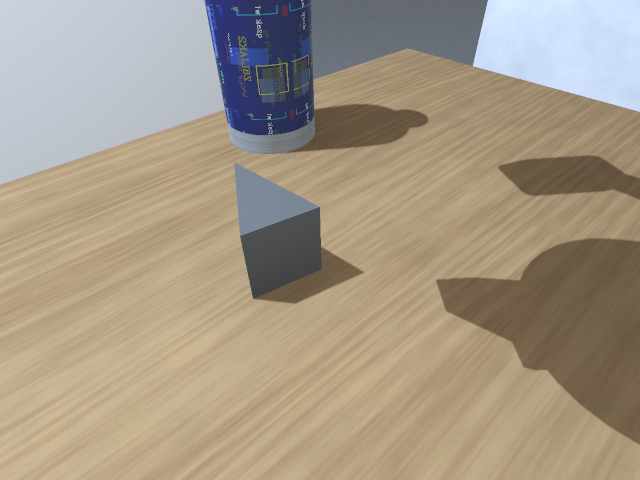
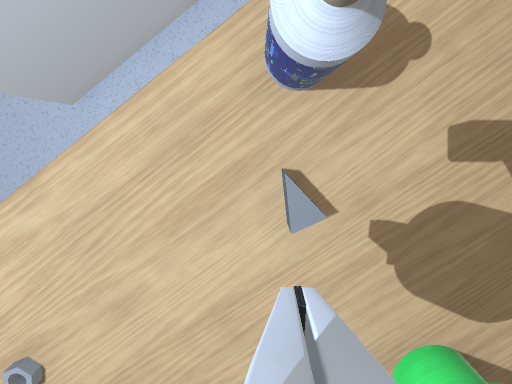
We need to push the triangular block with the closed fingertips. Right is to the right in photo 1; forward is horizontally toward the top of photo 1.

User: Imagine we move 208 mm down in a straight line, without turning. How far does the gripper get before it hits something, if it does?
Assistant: About 168 mm
